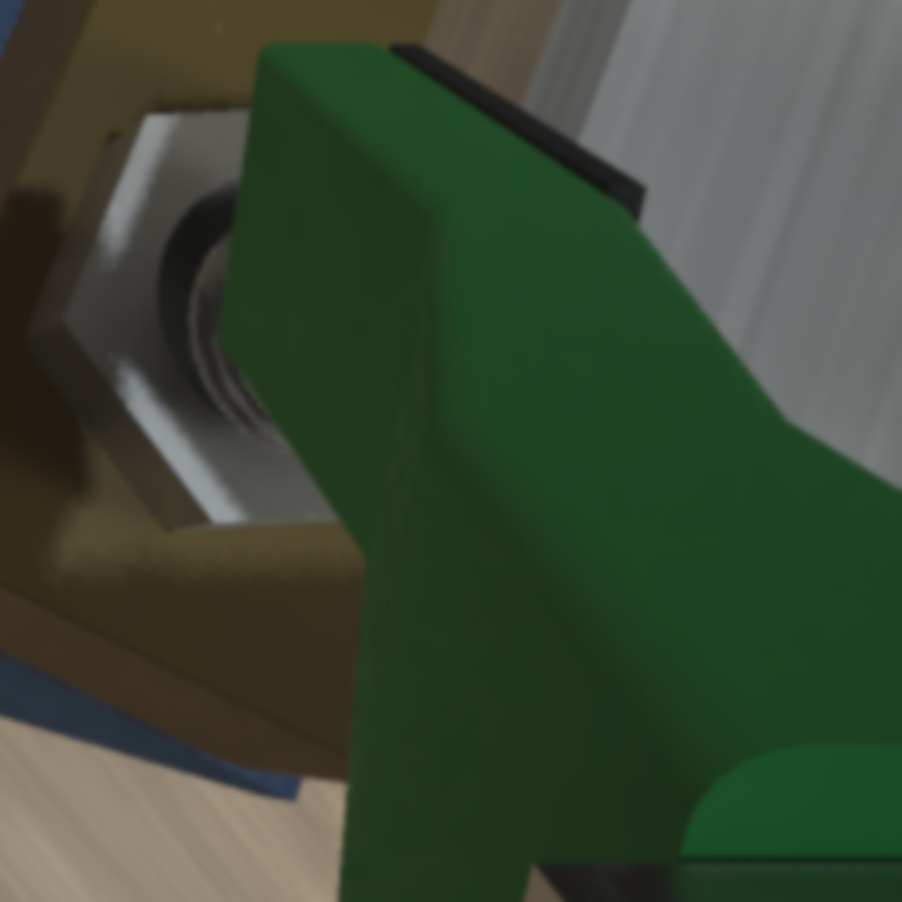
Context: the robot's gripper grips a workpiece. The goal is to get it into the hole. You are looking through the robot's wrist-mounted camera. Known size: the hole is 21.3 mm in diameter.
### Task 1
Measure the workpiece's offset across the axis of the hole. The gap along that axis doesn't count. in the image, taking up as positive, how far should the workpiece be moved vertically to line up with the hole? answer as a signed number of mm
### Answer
+2 mm
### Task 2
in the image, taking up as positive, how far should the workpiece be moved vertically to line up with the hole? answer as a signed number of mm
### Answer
+2 mm
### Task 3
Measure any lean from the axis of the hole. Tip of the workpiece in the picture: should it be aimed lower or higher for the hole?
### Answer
lower
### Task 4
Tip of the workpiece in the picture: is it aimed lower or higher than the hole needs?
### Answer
higher
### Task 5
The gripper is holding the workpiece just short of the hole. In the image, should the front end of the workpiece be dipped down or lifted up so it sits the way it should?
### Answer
down
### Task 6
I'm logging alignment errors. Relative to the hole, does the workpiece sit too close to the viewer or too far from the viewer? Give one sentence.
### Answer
It sits too close to the viewer.
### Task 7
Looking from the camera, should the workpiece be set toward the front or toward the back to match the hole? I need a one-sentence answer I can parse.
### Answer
It should be set toward the back.
